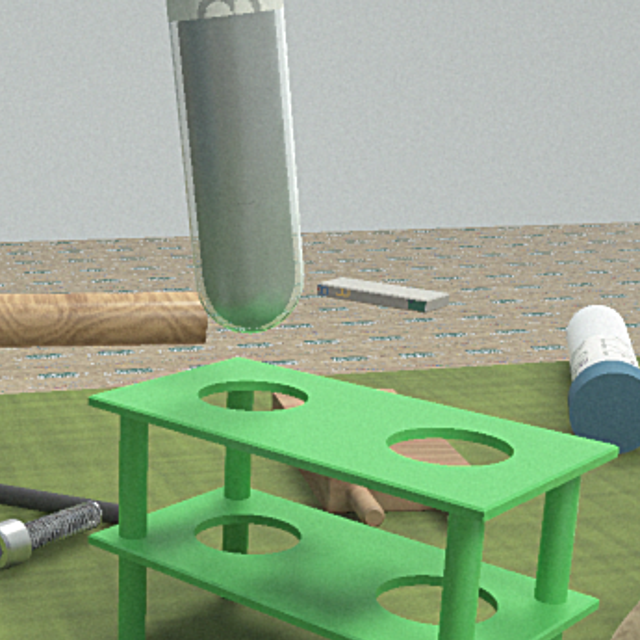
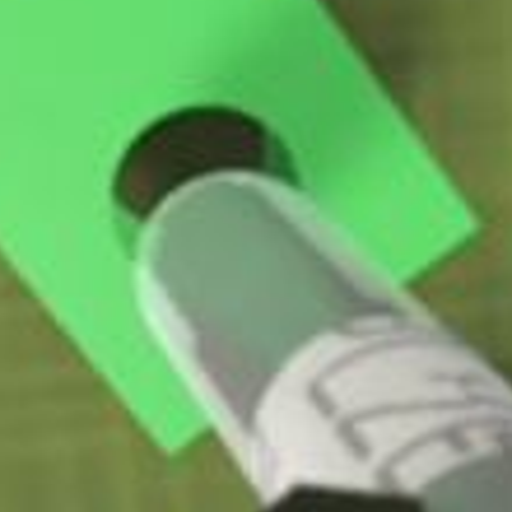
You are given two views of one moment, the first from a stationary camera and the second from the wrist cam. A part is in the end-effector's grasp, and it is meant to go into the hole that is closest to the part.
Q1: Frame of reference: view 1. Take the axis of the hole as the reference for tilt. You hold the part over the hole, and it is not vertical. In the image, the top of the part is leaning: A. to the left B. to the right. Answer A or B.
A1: A
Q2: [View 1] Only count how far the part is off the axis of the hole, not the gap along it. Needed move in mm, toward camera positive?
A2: 2.0 mm
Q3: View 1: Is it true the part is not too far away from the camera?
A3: No
